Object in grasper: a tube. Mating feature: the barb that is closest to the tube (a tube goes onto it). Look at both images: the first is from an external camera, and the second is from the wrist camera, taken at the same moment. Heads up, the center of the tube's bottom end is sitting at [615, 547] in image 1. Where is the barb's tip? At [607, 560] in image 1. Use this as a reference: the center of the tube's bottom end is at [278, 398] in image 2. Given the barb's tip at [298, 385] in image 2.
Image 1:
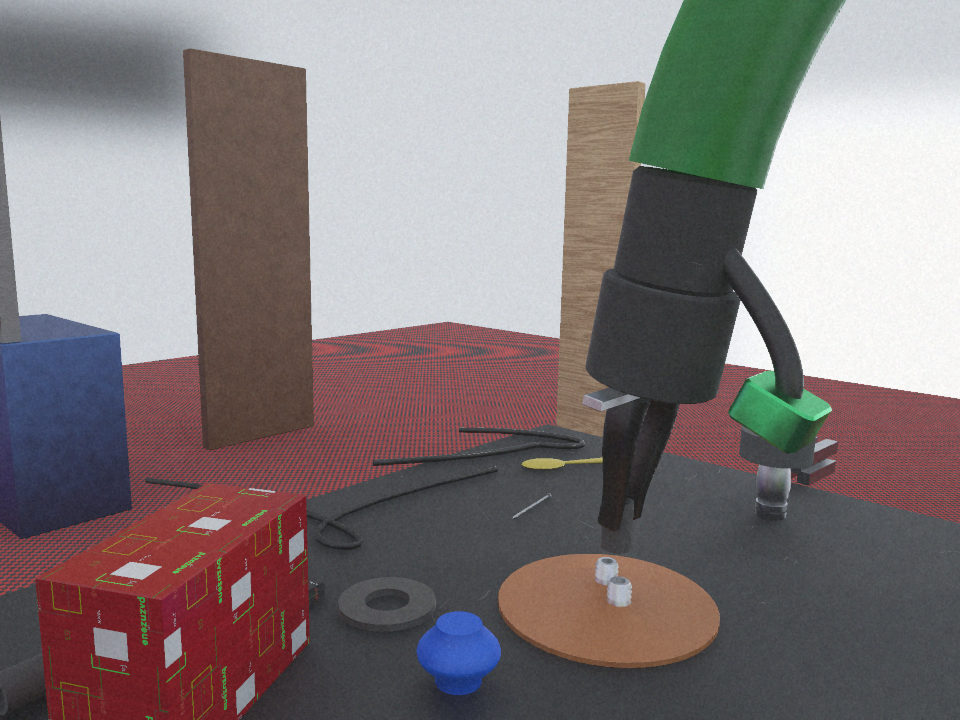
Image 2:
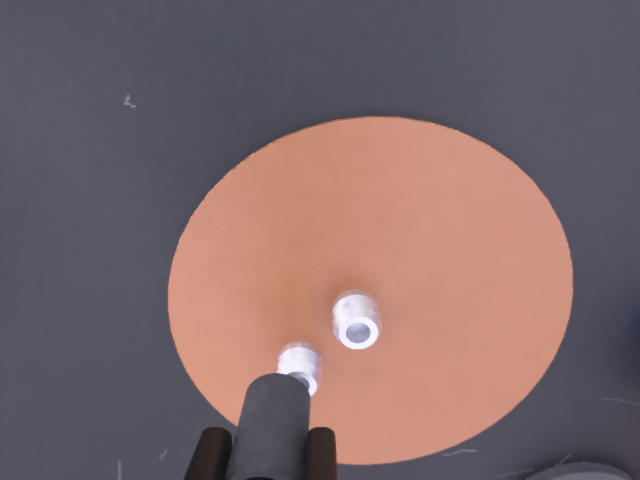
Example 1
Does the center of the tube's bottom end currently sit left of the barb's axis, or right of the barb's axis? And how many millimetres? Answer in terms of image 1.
Right, 5.0 mm
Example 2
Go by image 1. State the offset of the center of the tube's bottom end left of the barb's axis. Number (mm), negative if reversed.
-5.0
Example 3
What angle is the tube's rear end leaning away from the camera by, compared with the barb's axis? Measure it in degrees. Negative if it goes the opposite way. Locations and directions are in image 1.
1
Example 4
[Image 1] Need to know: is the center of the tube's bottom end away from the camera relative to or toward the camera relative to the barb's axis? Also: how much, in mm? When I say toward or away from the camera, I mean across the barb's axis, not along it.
Away, 3.5 mm
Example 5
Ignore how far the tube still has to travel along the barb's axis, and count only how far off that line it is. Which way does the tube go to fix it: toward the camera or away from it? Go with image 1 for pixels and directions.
Toward the camera, 3.5 mm.
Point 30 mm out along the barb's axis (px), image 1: [609, 516]
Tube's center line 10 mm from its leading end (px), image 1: [616, 533]
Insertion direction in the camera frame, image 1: [-0.02, 0.98, 0.19]
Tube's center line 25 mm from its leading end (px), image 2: [266, 473]
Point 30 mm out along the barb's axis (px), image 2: [292, 469]
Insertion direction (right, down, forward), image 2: [0.00, -0.40, 0.92]
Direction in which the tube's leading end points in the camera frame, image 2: [0.02, -0.40, 0.92]
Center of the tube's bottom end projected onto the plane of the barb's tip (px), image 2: [280, 379]
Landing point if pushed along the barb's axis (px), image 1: [615, 559]
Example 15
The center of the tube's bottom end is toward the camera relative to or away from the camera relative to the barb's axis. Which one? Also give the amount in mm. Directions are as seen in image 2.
Toward, 2.0 mm
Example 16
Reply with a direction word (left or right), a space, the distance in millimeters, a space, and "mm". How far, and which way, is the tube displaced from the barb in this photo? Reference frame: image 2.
left 5.7 mm
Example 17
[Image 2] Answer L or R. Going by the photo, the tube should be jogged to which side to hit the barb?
R
